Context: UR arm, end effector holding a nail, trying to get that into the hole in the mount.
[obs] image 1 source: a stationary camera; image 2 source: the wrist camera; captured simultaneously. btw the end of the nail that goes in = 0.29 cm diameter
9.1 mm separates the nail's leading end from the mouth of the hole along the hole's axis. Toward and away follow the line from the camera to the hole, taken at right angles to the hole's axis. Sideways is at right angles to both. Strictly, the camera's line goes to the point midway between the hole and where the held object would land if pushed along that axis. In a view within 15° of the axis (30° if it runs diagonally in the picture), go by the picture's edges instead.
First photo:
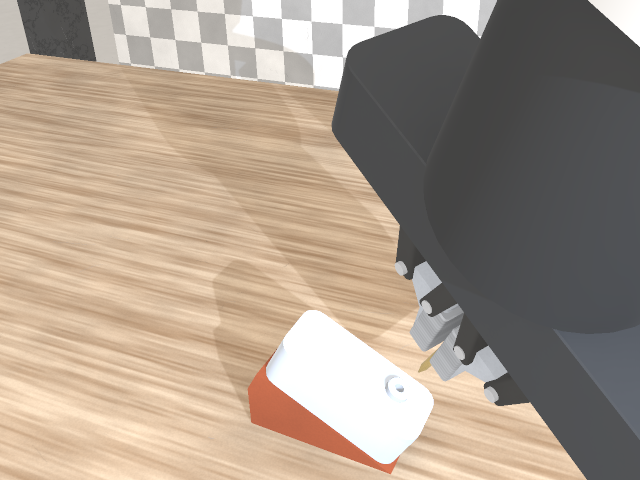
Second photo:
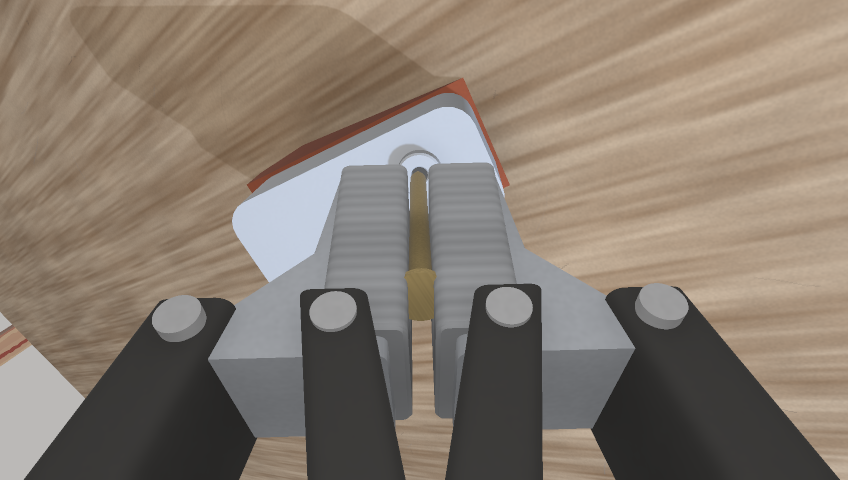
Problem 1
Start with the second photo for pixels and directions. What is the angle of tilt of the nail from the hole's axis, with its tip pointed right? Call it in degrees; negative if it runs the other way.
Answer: -4
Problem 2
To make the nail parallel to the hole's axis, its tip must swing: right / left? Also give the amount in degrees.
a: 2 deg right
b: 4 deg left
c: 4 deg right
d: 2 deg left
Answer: c
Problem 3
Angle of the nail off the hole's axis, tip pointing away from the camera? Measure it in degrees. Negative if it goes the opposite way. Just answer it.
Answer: 0
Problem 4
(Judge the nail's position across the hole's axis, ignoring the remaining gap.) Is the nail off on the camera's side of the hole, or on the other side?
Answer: the camera's side
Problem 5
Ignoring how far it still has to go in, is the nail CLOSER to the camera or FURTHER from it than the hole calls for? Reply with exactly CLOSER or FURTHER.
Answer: CLOSER
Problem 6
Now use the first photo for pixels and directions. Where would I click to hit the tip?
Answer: (418, 372)
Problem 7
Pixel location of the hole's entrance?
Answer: (399, 387)
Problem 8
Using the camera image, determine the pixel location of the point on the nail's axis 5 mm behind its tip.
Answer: (425, 365)
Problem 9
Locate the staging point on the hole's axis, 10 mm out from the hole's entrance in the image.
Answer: (412, 373)
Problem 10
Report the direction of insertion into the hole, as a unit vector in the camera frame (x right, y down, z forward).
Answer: [-0.39, 0.66, 0.65]
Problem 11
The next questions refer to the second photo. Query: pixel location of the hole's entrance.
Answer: (419, 175)
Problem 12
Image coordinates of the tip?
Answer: (417, 172)
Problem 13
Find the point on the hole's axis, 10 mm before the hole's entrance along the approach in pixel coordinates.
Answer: (416, 191)
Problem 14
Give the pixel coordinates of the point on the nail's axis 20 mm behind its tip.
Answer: (418, 213)
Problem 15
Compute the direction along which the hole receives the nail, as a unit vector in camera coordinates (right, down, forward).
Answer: [0.05, -0.42, 0.91]
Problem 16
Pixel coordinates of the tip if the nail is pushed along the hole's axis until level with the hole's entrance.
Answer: (420, 159)
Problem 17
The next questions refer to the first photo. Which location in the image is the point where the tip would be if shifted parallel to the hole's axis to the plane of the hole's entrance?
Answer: (406, 385)
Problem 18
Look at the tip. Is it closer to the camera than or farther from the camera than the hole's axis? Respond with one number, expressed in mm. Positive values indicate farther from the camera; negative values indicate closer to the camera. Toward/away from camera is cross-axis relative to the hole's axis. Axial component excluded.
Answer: 3.3
